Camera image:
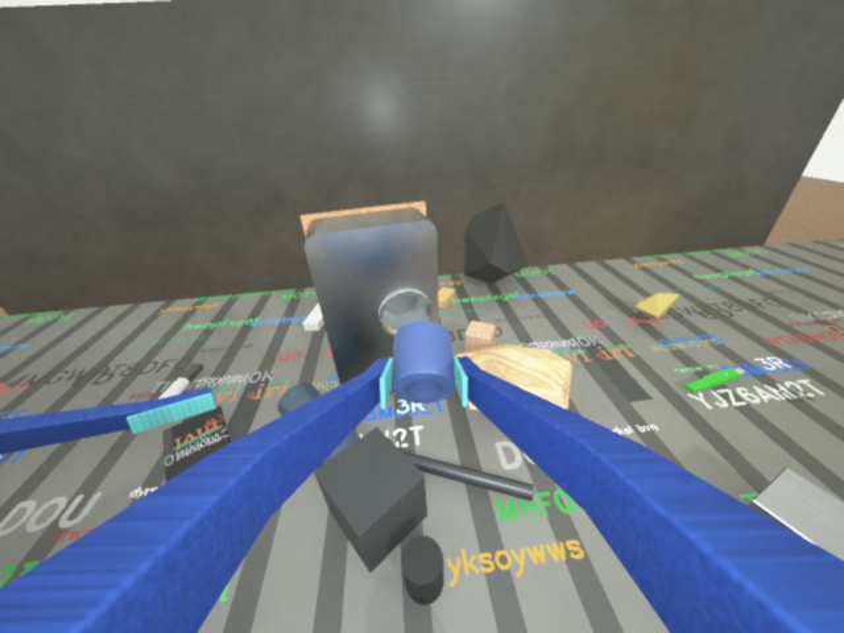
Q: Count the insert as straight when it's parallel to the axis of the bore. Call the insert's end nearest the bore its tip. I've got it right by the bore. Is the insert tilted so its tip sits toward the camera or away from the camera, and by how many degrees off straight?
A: Tip toward the camera, 11°
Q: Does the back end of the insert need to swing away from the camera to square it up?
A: No
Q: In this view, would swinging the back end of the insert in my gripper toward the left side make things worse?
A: Yes
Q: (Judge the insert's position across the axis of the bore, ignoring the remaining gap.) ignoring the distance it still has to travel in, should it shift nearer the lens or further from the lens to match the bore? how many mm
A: further from the lens, 17.4 mm
